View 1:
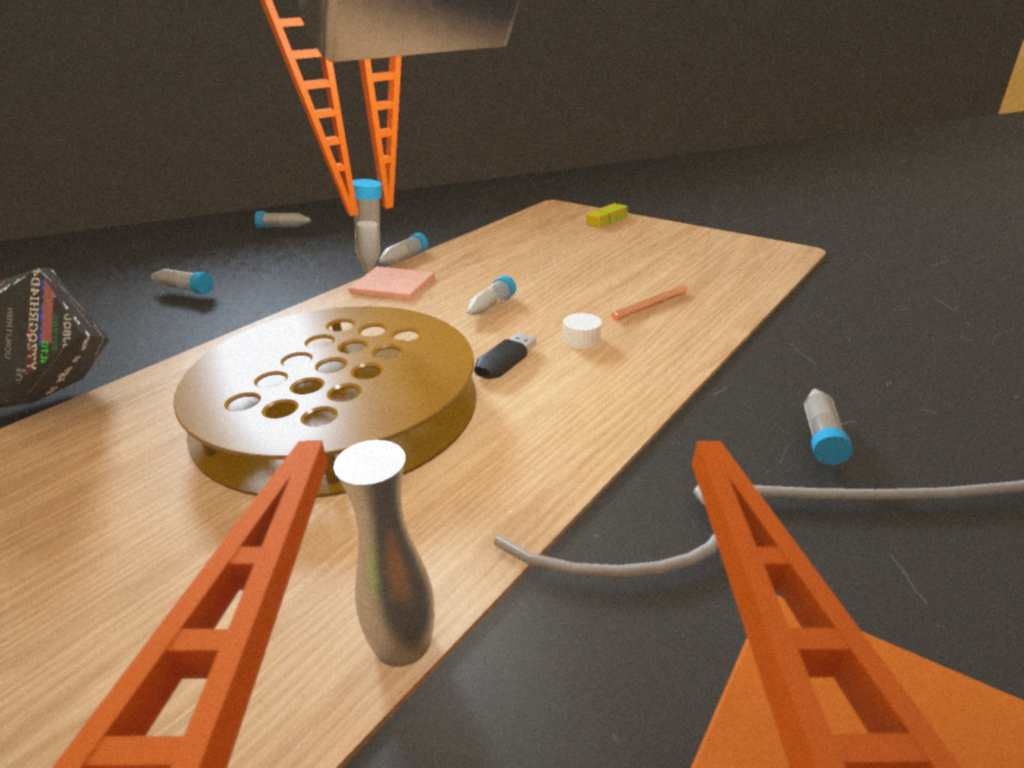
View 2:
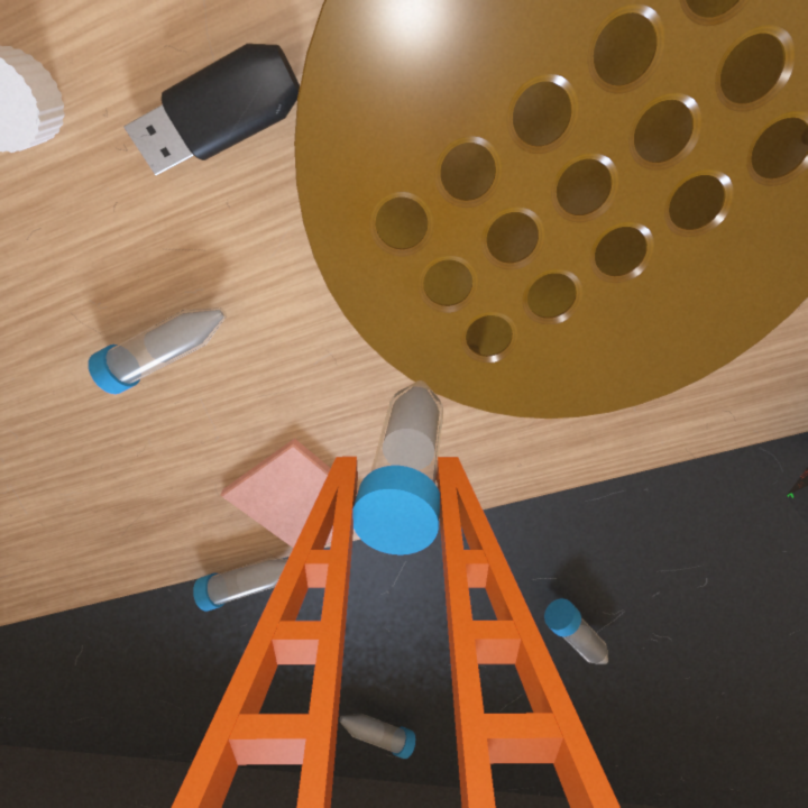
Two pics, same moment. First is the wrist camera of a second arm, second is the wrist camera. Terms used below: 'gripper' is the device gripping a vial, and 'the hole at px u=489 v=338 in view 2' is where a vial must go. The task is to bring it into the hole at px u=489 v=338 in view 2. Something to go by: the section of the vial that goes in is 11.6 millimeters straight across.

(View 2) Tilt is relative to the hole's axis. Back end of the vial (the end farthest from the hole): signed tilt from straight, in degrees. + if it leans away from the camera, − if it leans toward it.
-5°
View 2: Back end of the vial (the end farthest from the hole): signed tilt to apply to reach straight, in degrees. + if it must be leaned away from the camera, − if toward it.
5°
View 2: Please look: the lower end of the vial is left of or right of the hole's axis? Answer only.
Left
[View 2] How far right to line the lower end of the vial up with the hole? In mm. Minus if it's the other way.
17.9
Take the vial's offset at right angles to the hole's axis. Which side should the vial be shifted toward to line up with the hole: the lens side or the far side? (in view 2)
the far side
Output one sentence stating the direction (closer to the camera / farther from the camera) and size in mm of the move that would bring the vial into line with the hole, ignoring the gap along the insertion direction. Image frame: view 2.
Move it 4.1 mm farther from the camera.
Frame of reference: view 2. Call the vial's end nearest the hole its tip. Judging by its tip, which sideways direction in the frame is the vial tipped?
Right
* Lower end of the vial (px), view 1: (368, 271)
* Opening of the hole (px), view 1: (340, 324)
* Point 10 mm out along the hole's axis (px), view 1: (337, 306)
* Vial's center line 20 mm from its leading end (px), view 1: (367, 233)
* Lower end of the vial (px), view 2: (420, 386)
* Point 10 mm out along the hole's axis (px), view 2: (494, 357)
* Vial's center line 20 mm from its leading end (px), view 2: (410, 436)
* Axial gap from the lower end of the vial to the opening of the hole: 24.7 mm
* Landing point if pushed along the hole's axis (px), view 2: (419, 334)
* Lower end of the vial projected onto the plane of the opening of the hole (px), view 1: (375, 316)
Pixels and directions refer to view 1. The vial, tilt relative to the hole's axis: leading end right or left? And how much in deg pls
7 degrees left
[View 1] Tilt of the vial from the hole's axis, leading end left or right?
Left
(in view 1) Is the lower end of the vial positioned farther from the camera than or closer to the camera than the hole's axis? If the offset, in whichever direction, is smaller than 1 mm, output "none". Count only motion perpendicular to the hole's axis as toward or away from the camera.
Farther
